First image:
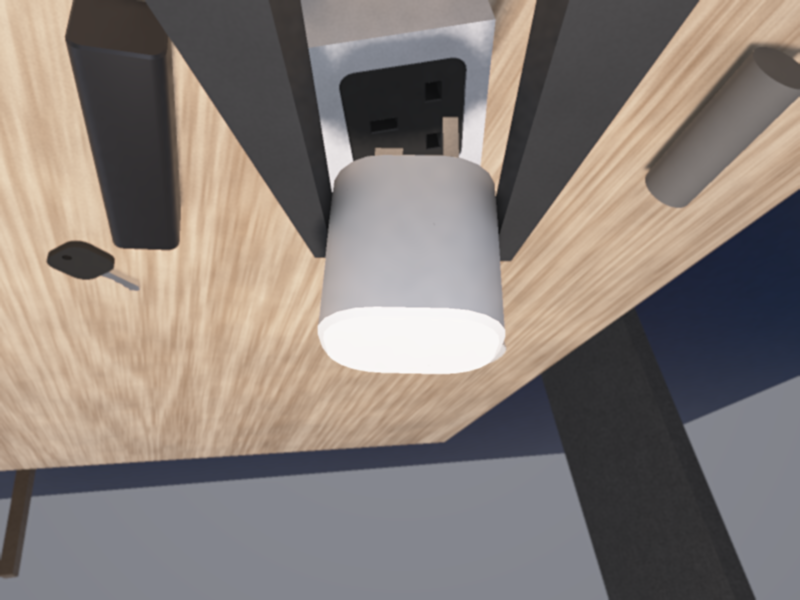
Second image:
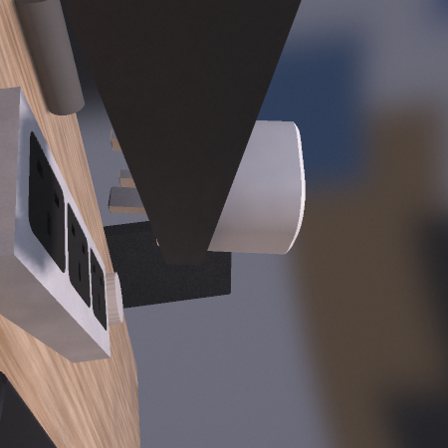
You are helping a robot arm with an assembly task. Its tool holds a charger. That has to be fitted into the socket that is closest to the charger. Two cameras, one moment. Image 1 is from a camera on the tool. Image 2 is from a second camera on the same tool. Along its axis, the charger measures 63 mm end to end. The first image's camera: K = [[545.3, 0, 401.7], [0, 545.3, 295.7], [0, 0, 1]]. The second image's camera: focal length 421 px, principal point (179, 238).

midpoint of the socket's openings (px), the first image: (405, 122)
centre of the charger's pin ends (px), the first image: (414, 152)
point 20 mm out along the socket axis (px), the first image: (415, 166)
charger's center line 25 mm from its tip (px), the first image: (413, 221)
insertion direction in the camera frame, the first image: [-0.16, -0.86, 0.48]
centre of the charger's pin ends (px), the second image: (112, 181)
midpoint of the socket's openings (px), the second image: (49, 206)
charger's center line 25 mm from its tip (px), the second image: (183, 184)
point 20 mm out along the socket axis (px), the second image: (101, 200)
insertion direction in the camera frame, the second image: [-0.99, 0.13, -0.04]
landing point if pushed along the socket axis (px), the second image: (38, 190)
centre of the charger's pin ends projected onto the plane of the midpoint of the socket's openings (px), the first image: (400, 91)

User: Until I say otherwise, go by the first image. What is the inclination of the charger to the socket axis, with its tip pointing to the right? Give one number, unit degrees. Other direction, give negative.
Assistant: 11

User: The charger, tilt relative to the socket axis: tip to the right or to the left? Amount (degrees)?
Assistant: 11° right

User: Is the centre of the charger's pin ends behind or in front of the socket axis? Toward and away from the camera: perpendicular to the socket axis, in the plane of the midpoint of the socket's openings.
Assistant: in front

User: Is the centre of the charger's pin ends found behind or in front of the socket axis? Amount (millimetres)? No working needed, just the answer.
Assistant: 13.0 mm in front
